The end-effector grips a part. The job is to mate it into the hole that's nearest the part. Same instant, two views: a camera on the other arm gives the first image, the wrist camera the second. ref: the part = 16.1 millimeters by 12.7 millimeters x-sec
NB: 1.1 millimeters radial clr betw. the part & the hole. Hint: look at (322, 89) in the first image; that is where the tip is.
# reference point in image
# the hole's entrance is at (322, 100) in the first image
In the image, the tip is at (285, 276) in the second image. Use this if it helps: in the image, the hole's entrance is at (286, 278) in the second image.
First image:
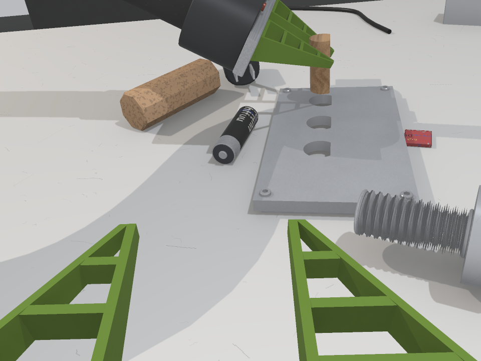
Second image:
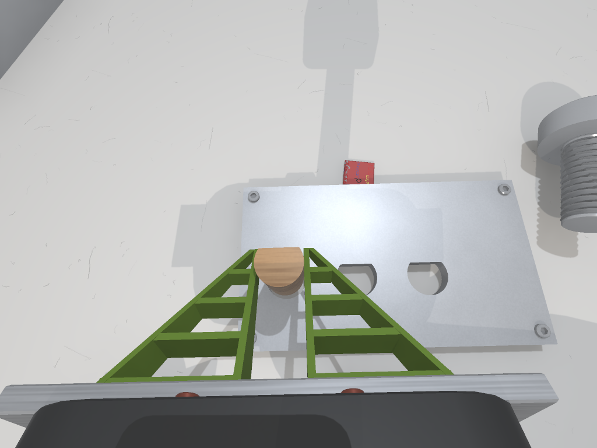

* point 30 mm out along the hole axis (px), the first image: (322, 56)
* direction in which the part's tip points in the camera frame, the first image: [0.09, 0.83, 0.54]
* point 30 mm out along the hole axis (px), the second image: (281, 267)
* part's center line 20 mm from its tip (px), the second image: (282, 268)
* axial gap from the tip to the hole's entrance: 8 mm
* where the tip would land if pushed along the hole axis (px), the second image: (286, 278)
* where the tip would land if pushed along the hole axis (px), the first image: (322, 100)

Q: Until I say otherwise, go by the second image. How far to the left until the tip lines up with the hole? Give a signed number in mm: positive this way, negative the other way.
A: 0
